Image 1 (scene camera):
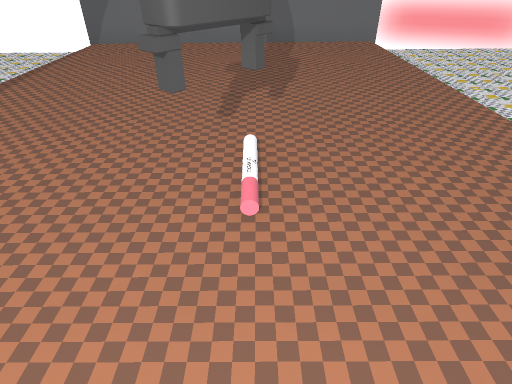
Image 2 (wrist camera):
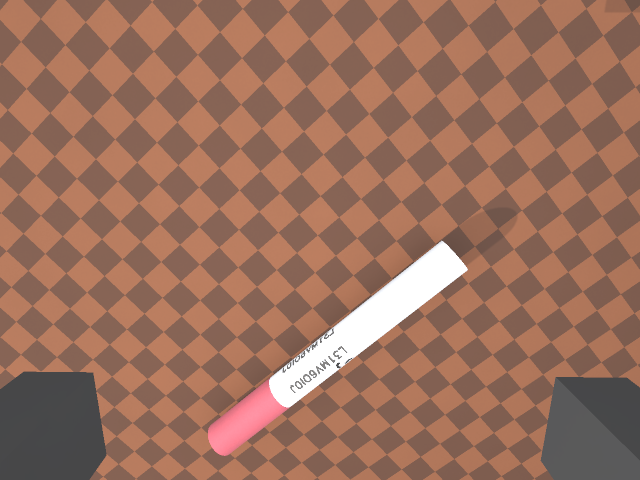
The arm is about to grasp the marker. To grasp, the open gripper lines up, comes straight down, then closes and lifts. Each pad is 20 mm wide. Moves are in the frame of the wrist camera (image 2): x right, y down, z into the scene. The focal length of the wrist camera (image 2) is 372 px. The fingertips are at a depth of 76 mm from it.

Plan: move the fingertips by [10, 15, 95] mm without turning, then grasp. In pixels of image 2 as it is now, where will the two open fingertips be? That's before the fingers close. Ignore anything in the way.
[245, 350] and [442, 351]

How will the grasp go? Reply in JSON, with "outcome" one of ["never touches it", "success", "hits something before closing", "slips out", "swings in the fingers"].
{"outcome": "success"}

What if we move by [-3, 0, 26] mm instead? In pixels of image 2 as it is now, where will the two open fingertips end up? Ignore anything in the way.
[147, 368] and [477, 371]

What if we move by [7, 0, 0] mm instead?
[137, 411] and [578, 416]
